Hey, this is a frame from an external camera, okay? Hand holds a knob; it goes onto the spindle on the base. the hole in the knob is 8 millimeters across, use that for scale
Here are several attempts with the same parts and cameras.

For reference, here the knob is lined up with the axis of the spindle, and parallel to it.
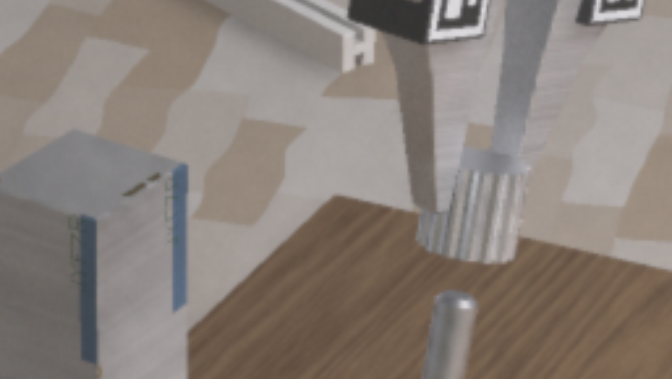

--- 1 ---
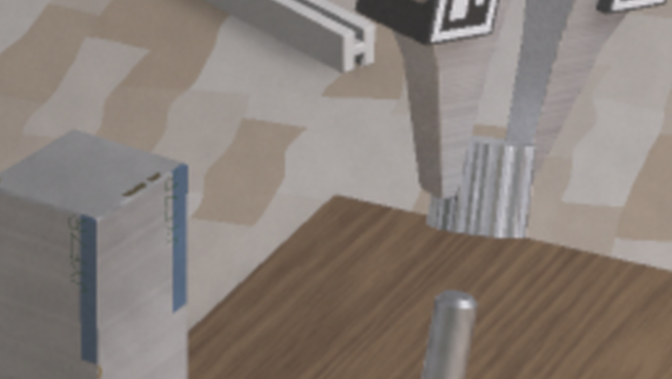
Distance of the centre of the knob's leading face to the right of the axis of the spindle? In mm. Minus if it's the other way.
1.4

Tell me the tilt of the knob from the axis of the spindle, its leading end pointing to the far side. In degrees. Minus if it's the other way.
-10

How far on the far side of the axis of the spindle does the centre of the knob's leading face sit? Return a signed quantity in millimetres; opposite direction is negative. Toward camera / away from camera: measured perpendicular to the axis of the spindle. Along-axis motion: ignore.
1.0

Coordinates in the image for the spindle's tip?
(457, 295)

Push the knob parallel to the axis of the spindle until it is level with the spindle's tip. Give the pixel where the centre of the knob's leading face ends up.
(465, 295)

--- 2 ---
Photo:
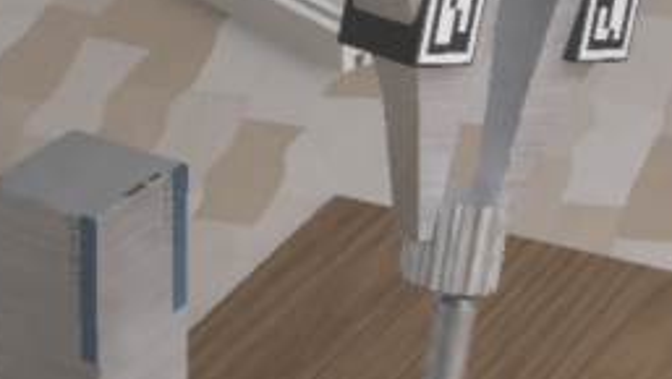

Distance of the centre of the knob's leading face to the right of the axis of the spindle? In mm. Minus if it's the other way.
-2.1

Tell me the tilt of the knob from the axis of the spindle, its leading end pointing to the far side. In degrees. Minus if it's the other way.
0

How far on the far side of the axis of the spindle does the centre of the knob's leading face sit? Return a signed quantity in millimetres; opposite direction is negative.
1.3

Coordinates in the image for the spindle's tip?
(457, 295)

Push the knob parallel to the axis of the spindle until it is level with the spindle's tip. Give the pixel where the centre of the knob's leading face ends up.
(446, 291)

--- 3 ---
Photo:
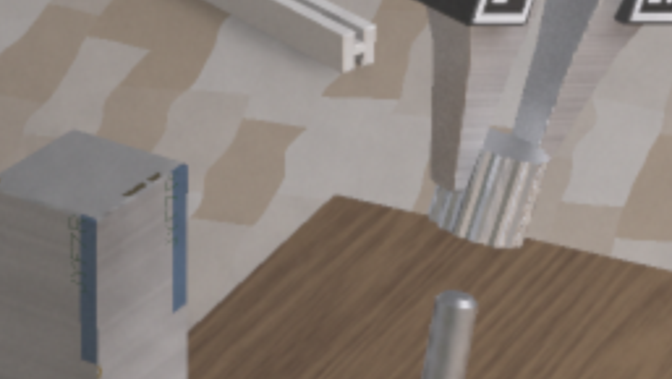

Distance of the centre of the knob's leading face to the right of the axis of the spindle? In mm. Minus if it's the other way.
1.1

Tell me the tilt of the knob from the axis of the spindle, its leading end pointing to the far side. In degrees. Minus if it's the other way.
1

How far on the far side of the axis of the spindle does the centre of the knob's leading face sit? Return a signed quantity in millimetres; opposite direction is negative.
0.8

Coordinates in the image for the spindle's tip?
(457, 295)

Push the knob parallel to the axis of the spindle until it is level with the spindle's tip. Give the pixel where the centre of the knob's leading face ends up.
(463, 295)

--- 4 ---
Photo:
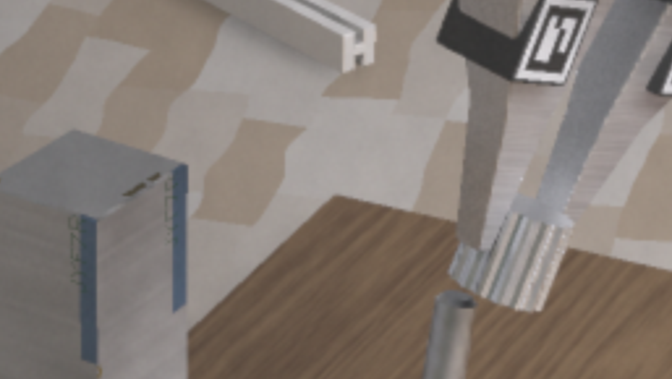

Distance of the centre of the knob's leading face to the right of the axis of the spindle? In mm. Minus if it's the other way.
6.5

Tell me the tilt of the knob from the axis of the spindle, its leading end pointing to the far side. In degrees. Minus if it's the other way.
-2

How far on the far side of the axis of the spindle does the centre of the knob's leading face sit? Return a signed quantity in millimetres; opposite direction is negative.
-2.3

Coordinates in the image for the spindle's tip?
(457, 295)

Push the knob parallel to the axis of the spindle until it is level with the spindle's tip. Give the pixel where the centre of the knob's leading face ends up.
(493, 305)

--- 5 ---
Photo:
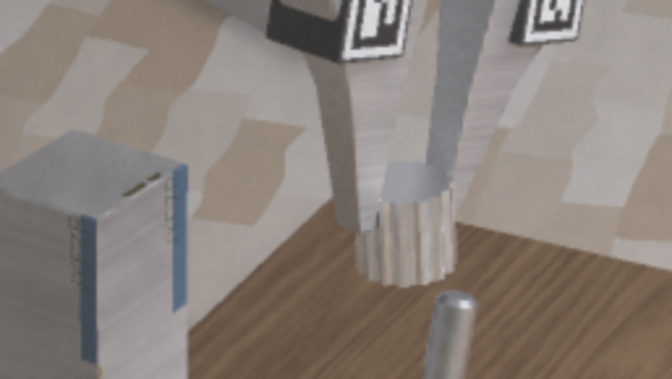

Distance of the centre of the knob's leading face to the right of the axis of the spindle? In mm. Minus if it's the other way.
-9.9

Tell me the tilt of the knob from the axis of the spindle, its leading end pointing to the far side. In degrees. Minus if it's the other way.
12

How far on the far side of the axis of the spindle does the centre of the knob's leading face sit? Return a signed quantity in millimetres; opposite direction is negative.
3.0

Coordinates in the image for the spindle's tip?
(457, 295)

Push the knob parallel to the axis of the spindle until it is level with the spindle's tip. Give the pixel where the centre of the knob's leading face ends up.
(403, 281)

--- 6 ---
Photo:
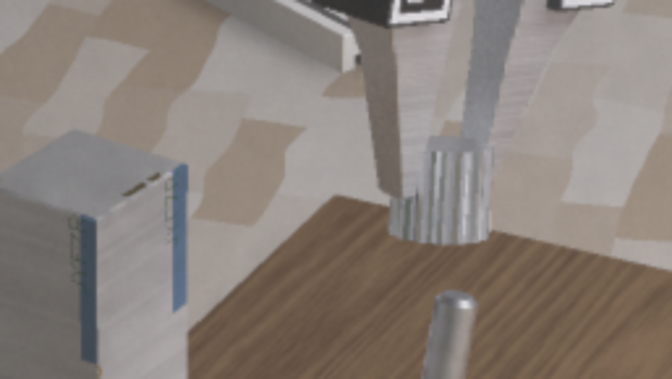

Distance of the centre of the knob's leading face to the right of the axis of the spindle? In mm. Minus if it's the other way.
-5.1

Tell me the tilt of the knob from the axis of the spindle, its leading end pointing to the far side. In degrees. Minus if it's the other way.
-4

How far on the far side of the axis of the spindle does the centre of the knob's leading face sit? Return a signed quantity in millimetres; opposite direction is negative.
-4.8

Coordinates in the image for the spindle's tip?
(457, 295)

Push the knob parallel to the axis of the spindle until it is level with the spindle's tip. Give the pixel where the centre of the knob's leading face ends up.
(427, 297)
